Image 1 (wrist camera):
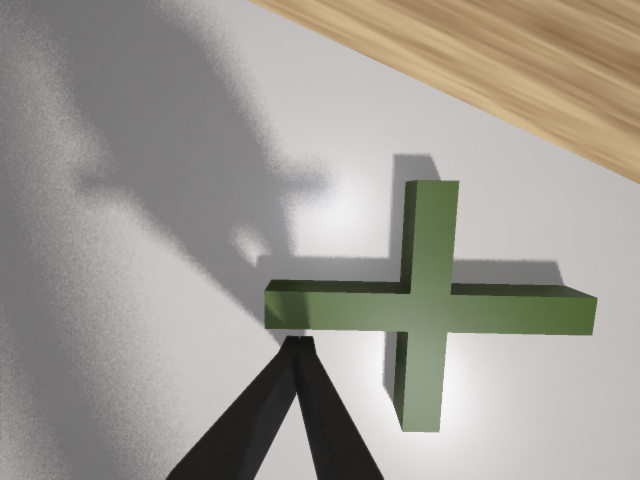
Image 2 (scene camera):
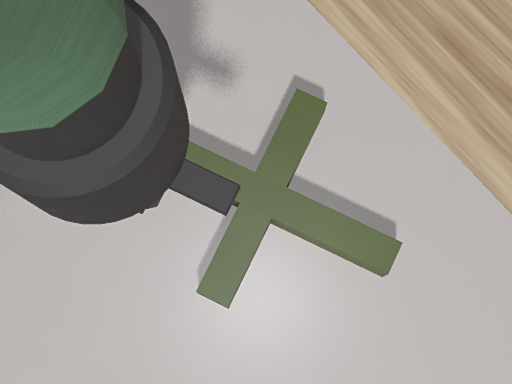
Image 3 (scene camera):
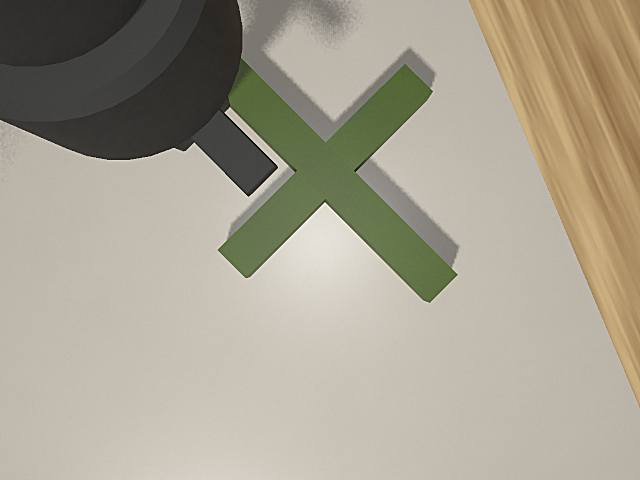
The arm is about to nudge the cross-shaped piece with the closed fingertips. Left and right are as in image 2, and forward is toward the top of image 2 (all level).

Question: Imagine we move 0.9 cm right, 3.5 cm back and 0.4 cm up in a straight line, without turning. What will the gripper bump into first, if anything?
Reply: Nothing
